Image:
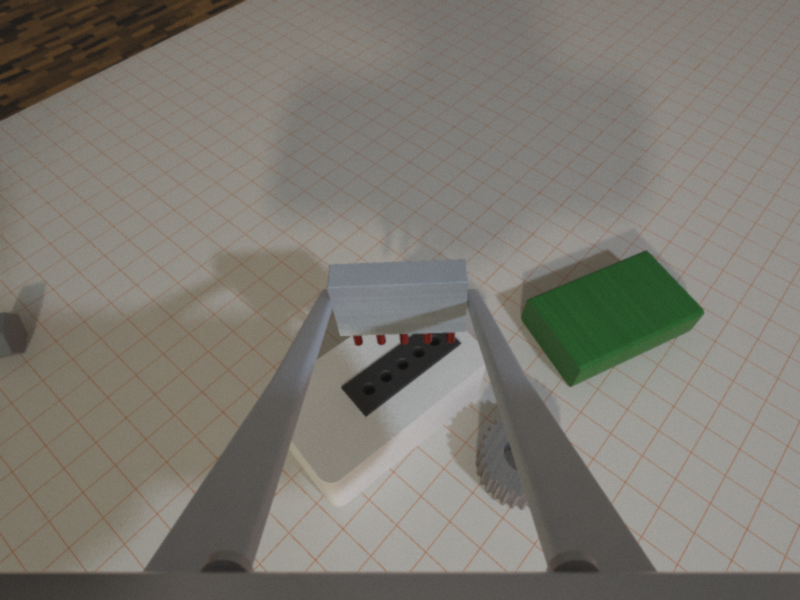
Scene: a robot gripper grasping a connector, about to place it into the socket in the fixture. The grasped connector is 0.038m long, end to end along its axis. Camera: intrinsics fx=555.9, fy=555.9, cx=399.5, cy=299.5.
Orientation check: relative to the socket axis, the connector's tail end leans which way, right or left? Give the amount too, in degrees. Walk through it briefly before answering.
Bottom at (404, 340)
30 mm back along its center line: (398, 288)
If it were straight, that would be at (405, 289)
The difference has a component of 6.2 px left
At about 3.28 px/mm, that's 6.2 / 3.28 = 1.9 mm
Its tail end leans asin(1.9 / 30) = 4° that way, so its bottom points right
Answer: Left, 4°
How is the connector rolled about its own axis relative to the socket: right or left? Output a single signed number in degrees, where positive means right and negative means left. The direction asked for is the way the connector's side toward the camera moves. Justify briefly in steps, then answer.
Across its bottom, its midline runs from (354, 342) to (454, 339)
Matched to the socket, that would run from (364, 370) to (441, 312)
So it's rolled about 40° left
Answer: -40
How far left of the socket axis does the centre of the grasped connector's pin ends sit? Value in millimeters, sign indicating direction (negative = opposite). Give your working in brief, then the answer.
Bottom at (404, 340), socket at (402, 363)
Gap along the axis ≈ 18.3 mm
Pushed straight in, it lands at (404, 365)
Its miss has a component of 1.5 px right
Scale that way ≈ 2.66 px/mm
Offset = 1.5 / 2.66 = 0.6 mm
Answer: -0.6
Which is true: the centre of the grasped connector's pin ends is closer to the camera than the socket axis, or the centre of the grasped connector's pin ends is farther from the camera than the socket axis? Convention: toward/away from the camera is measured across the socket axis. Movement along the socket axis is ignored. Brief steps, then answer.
Bottom at (404, 340), socket at (402, 363)
Gap along the axis ≈ 18.3 mm
Pushed straight in, it lands at (404, 365)
Its miss has a component of 1.9 px closer to the camera
Scale that way ≈ 2.36 px/mm
Offset = 1.9 / 2.36 = 0.8 mm
Answer: Closer
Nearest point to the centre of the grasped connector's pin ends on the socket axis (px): (402, 338)
